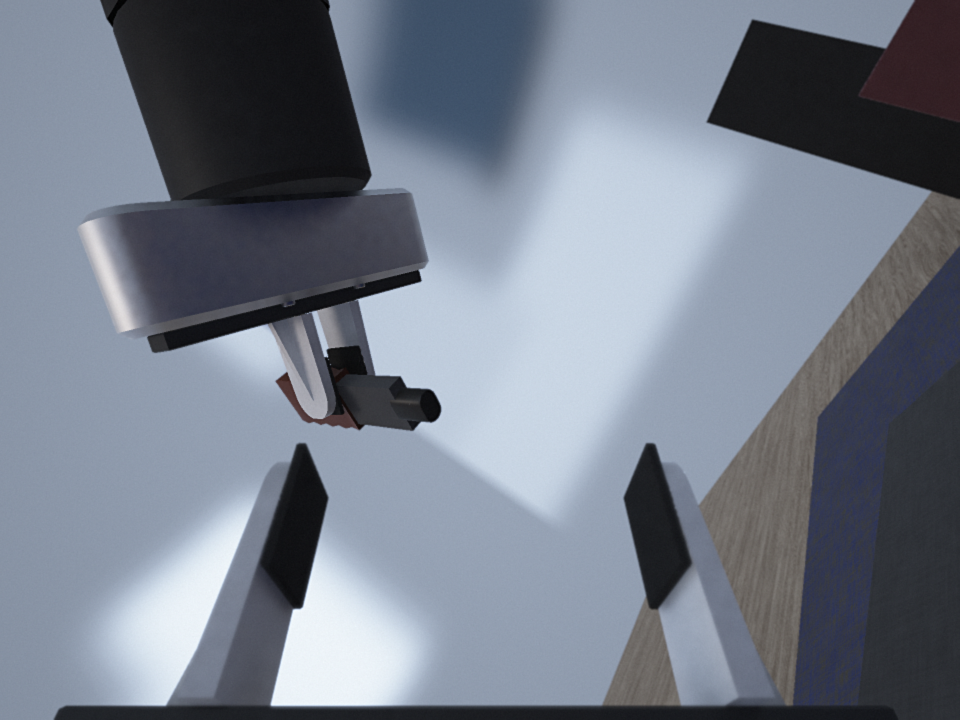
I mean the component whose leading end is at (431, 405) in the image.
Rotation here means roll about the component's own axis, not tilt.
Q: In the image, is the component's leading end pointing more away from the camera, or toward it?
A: Toward
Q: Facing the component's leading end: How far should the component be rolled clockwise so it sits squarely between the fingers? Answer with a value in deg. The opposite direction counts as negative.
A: 19
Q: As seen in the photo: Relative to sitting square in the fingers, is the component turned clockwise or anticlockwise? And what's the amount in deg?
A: Anticlockwise, 19°
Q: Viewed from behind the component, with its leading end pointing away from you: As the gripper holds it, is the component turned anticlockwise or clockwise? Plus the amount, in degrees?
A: Clockwise, 19°
